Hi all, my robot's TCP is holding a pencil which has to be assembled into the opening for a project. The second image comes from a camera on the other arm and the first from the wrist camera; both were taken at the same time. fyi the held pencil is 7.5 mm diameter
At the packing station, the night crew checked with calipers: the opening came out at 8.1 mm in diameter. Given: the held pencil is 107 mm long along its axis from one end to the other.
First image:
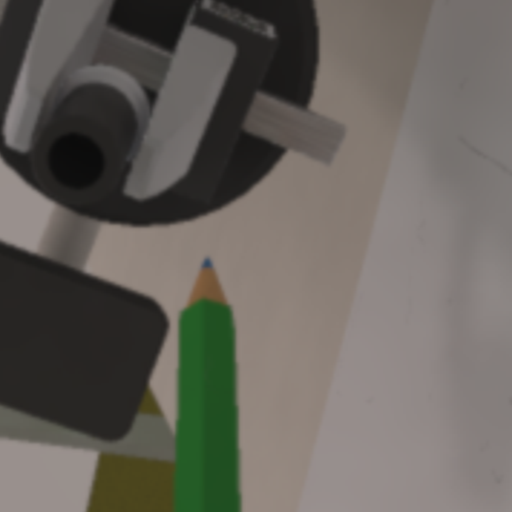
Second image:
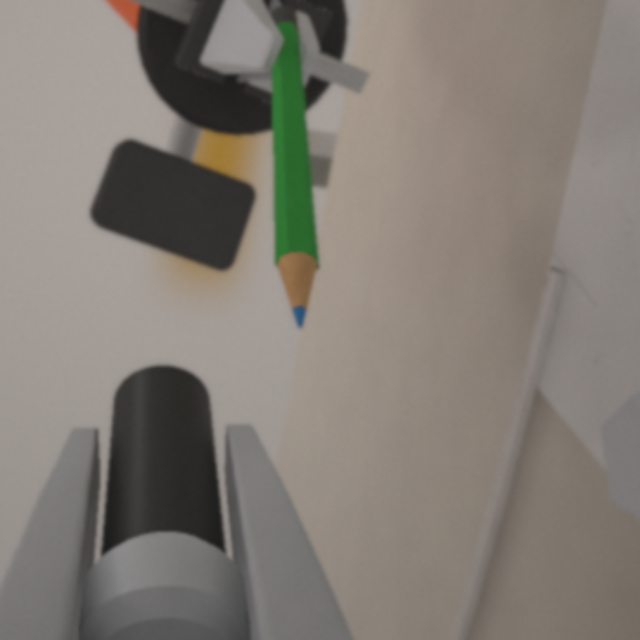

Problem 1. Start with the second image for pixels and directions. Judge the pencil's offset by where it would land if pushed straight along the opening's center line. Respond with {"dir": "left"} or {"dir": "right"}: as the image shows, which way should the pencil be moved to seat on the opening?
{"dir": "left"}
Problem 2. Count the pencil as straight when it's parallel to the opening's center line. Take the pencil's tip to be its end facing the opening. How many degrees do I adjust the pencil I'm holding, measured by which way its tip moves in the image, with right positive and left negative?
11°
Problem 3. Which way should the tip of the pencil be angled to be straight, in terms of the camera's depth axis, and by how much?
Toward the camera, 14°
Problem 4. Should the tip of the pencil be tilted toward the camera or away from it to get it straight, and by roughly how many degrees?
Toward the camera, 14°
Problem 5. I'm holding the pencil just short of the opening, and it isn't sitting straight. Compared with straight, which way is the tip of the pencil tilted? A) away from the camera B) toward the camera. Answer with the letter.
A
